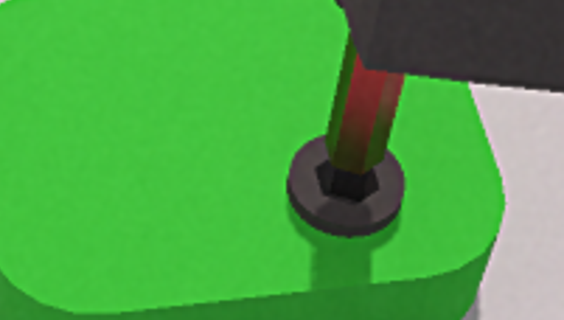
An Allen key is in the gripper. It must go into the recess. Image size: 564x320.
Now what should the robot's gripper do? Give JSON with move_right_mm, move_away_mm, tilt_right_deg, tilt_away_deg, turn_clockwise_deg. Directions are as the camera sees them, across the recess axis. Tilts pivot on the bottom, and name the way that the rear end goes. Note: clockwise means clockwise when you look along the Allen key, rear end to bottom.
{"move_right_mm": 0.0, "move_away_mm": 0.0, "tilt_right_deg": 0, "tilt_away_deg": 0, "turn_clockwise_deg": 0}
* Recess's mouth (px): (347, 178)
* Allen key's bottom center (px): (353, 153)
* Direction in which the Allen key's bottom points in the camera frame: [-0.01, 0.60, 0.80]
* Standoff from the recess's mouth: 4.2 mm
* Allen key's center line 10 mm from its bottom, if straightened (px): (368, 88)
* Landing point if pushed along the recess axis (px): (347, 178)
